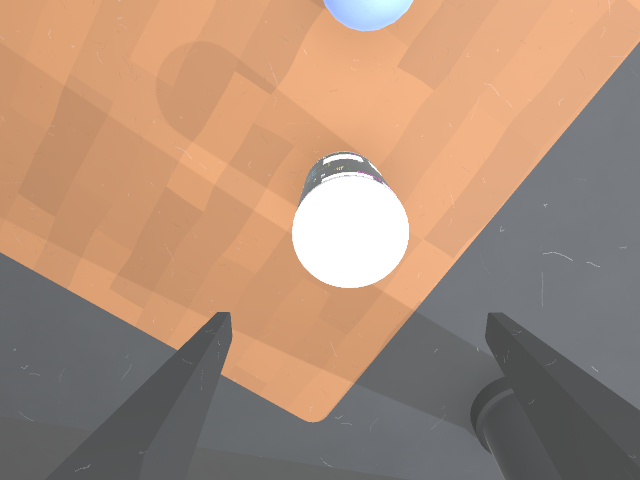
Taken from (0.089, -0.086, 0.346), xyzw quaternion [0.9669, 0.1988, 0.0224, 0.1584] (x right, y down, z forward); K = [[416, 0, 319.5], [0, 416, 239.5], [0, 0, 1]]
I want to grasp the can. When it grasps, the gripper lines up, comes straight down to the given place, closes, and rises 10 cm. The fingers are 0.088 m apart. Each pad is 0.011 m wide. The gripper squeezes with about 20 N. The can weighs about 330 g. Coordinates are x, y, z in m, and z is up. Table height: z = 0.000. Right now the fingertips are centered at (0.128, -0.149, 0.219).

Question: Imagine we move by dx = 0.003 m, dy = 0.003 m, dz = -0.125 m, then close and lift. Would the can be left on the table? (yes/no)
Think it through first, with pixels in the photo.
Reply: Open fingertips: (281, 221) and (421, 221)
Their height above the table: 0.093 m
Way in: clear.
The fingers overlap it by 0.029 m from their tips.
Width at the pads: 0.065 m
Once gripped, the pads press on it head-on.
Weight: about 330 g
Center of mass: (346, 208), 0.001 m horizontally from the middle of where it's gripped
The pads can hold that.
Answer: no

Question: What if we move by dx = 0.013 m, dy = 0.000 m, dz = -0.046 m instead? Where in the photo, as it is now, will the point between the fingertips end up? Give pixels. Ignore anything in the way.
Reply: (377, 283)

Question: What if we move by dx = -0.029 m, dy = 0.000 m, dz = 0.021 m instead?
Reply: (271, 326)

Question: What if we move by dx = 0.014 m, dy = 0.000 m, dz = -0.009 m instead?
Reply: (390, 326)

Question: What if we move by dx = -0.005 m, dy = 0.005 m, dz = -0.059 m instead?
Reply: (345, 249)
